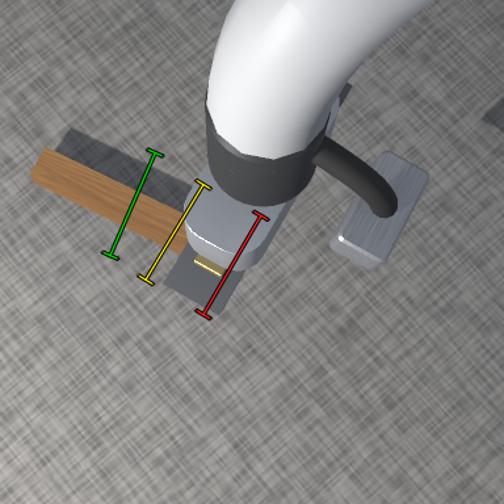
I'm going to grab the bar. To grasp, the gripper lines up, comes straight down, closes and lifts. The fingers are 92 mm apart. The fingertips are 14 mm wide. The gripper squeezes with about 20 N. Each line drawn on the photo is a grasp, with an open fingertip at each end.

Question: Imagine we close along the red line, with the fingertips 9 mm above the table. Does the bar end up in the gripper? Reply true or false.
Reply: false
